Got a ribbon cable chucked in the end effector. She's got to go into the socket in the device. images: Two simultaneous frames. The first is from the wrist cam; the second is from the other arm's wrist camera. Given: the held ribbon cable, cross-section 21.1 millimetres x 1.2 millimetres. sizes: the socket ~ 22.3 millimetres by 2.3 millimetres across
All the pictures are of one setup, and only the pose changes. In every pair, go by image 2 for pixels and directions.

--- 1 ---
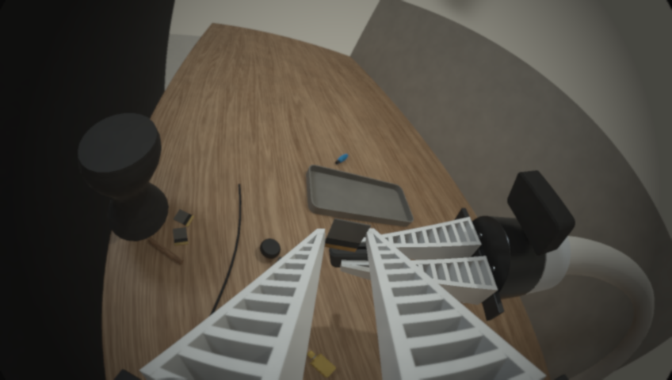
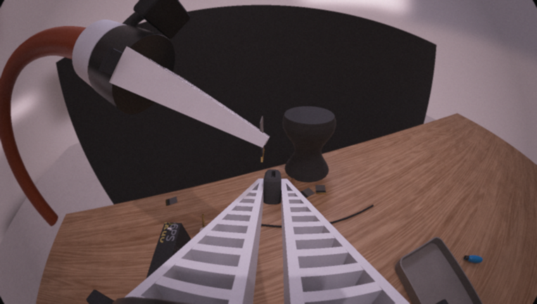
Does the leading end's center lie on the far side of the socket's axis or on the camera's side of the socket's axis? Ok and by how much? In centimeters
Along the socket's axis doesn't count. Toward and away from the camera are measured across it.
1.00 cm to the far side
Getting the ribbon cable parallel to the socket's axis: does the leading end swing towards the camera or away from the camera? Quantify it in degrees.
17.6° towards

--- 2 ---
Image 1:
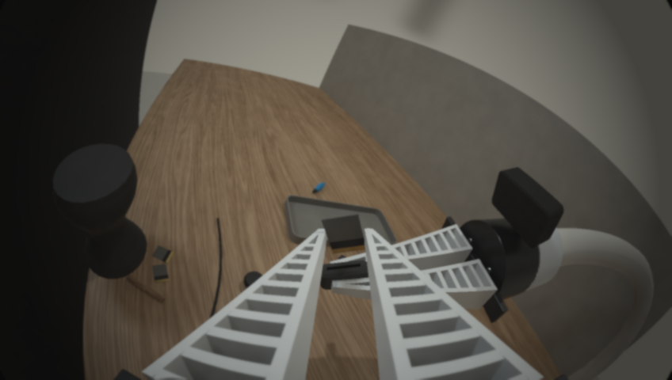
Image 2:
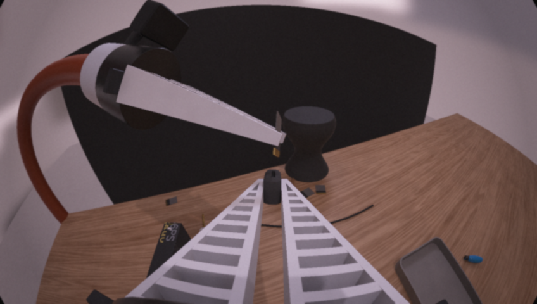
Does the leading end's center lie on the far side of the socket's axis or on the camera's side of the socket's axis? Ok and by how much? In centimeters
0.43 cm to the camera's side
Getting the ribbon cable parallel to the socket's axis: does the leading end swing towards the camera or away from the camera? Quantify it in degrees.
10.7° away

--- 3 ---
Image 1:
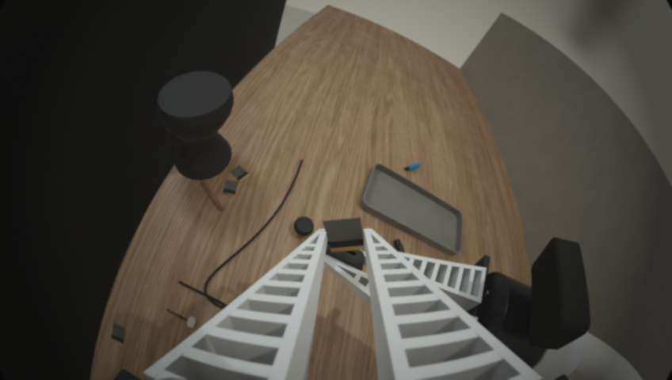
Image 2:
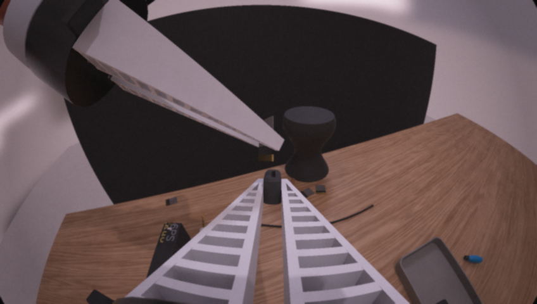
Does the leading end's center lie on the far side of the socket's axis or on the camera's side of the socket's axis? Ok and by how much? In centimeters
0.81 cm to the camera's side
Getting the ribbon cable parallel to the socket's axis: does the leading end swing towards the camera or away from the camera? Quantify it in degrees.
8.5° away

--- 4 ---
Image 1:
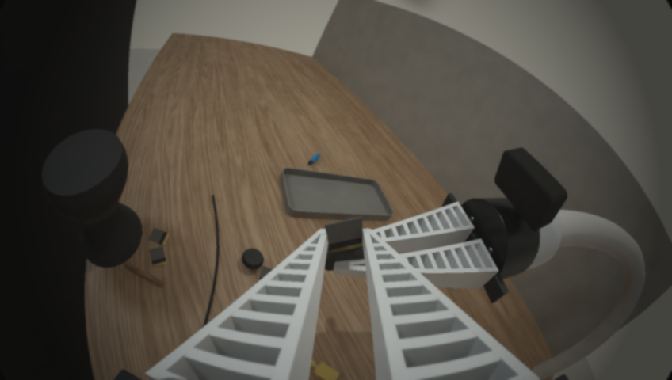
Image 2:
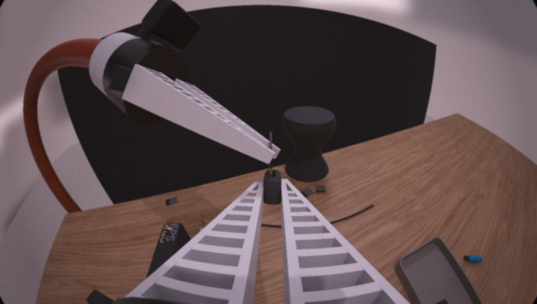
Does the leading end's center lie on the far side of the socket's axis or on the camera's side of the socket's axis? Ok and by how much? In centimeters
0.02 cm to the far side
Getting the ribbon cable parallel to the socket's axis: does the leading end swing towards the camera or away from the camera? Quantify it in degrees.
3.5° away

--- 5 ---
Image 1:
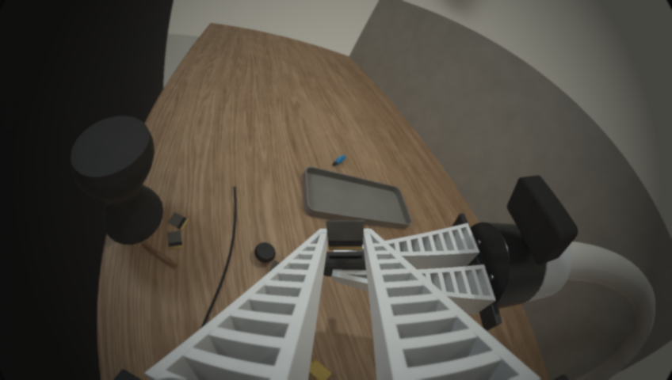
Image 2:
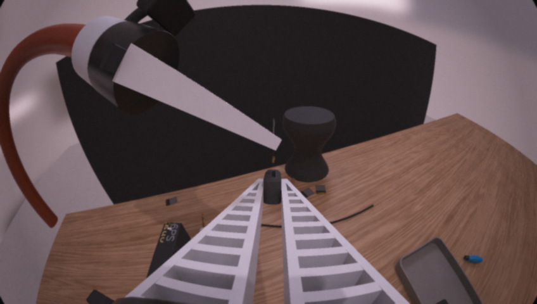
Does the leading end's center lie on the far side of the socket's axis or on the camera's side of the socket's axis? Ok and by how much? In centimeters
0.00 cm
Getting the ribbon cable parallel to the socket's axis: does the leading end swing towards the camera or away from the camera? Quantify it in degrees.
0.0°
